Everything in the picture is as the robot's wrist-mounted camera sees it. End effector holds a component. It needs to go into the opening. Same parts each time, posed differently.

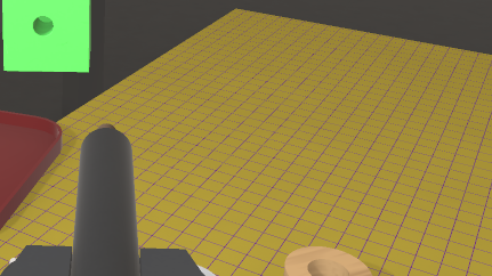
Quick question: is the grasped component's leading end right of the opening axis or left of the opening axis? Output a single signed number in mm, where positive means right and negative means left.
15.9
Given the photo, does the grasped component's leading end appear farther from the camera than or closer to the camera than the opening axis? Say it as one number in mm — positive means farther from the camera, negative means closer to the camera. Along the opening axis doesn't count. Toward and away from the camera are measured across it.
19.1
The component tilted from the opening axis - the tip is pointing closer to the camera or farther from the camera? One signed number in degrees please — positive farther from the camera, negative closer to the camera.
1.9

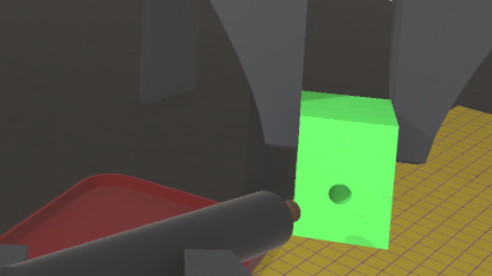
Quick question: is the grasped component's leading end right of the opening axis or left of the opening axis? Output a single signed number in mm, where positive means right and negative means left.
-9.5
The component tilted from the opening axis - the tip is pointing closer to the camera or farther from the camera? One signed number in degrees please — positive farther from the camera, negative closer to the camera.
14.5

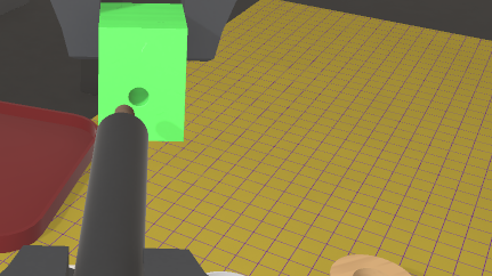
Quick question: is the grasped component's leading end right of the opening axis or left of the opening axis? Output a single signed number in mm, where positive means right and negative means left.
-3.1
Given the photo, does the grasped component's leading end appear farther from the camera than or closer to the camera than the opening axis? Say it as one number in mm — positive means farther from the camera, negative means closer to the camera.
1.0
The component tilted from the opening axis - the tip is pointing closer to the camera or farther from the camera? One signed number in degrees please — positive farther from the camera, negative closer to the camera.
-1.3

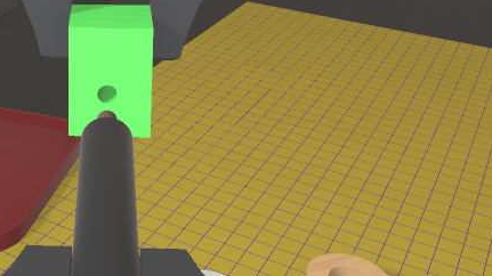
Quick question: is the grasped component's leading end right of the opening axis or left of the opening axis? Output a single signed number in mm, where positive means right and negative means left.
0.0
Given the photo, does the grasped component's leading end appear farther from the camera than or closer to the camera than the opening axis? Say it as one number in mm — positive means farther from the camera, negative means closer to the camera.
0.0
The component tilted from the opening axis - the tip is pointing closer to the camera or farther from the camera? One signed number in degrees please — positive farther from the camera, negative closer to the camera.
0.0

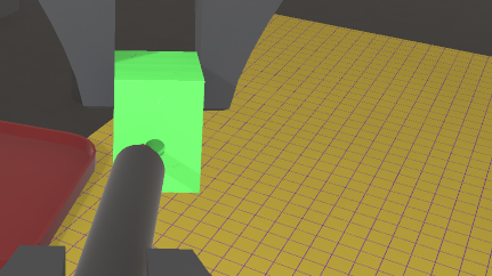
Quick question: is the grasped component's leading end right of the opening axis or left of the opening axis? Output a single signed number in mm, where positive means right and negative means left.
-2.5
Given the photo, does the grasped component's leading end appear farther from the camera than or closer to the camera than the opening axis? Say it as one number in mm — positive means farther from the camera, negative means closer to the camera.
-0.3
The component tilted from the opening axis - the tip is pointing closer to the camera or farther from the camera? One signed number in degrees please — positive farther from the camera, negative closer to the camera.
9.7

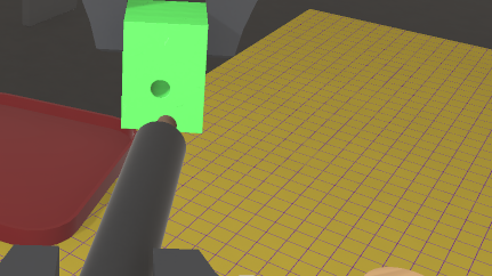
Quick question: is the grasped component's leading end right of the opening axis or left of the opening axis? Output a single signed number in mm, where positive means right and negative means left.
1.7
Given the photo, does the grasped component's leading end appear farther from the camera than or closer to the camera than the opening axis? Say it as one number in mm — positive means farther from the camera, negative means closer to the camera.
0.7
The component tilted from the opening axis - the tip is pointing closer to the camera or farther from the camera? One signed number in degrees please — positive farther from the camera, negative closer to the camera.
0.2
